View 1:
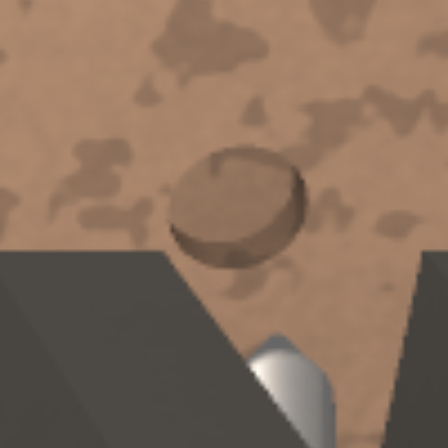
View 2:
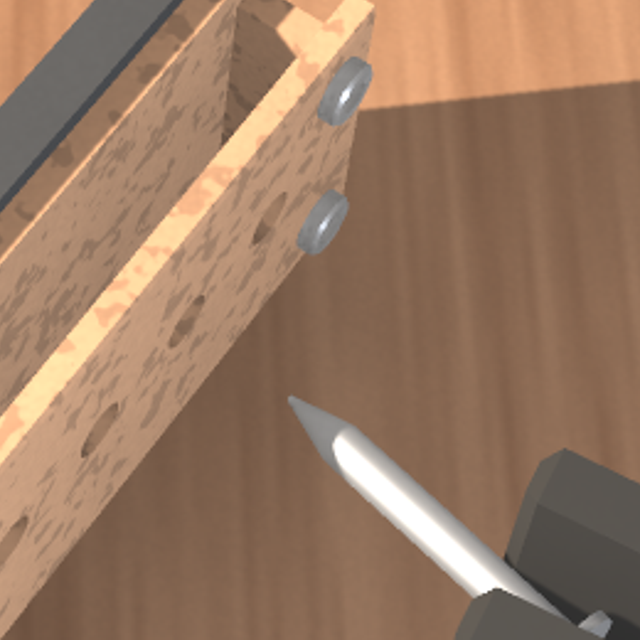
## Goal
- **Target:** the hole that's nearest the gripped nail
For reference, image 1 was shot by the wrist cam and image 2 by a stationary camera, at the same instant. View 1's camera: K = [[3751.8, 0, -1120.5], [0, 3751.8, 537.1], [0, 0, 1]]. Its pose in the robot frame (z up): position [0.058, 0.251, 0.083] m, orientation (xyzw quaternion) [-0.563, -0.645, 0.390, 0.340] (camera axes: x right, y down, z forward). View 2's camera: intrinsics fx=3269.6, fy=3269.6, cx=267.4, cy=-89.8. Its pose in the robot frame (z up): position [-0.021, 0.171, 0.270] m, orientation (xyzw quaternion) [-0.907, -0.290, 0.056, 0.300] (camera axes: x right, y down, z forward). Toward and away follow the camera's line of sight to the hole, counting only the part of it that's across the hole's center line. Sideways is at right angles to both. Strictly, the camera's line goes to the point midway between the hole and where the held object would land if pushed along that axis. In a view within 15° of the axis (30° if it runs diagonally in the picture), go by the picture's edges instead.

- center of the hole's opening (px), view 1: (237, 208)
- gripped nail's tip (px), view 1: (277, 339)
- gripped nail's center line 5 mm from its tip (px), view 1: (277, 393)
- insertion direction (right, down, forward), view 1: [0.14, -0.46, 0.88]
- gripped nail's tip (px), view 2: (289, 397)
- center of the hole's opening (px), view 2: (186, 321)
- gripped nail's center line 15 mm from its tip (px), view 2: (420, 517)
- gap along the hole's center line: 10.8 mm
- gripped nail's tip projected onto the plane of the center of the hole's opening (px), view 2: (183, 329)
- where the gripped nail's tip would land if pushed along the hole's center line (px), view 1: (225, 227)
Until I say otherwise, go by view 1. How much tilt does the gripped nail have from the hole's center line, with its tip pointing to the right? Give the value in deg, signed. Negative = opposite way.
9
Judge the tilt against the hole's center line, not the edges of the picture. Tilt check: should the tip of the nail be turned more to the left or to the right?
left
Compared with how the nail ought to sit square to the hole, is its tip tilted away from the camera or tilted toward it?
Away from the camera
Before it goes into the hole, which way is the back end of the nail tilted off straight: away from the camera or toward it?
The back end is tilted 6° toward the camera.
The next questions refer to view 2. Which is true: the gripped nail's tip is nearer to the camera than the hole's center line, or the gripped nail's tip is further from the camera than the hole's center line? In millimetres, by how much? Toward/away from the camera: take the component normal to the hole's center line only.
0.6 mm further
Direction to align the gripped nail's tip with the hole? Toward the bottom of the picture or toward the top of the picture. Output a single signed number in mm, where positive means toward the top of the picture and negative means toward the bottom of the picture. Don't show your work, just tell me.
0.7
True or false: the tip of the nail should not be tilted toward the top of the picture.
True
